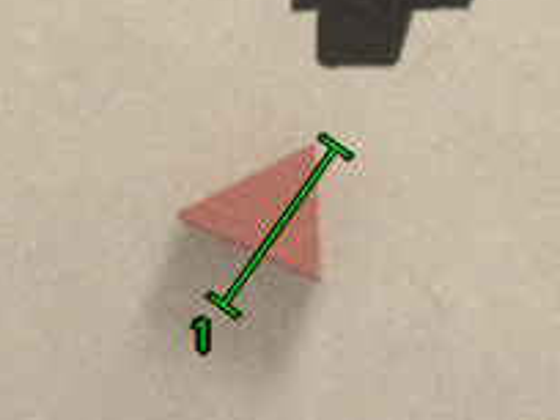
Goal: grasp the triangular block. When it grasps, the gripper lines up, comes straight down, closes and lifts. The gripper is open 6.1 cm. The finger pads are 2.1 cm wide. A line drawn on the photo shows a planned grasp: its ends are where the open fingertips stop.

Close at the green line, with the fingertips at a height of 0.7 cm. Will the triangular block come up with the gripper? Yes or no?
Yes
